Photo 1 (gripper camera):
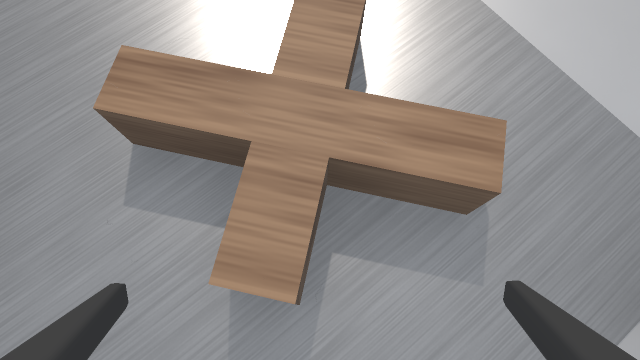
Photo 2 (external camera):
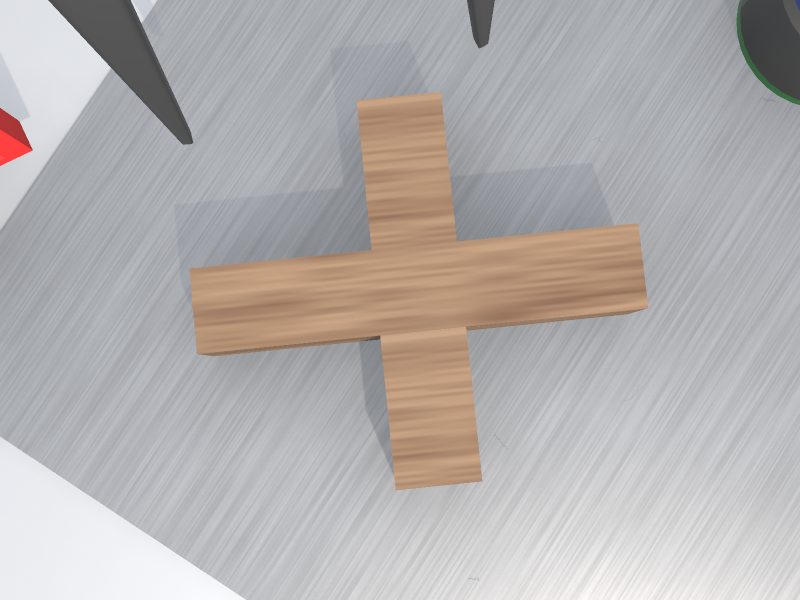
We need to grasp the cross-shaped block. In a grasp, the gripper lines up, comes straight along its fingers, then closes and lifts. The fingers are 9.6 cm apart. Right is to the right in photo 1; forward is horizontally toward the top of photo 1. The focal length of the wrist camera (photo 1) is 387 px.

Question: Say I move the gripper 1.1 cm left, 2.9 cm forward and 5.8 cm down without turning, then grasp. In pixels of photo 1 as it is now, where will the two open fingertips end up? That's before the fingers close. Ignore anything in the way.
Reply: [176, 227] and [404, 226]

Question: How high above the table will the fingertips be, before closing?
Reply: 0.6 cm

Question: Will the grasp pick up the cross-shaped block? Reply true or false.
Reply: true

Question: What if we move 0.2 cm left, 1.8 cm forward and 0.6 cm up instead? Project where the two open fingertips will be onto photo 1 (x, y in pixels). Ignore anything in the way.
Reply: [120, 219] and [496, 217]

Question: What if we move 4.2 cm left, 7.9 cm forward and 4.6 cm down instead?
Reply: [108, 104] and [331, 104]

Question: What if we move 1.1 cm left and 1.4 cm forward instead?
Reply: [94, 238] and [455, 236]
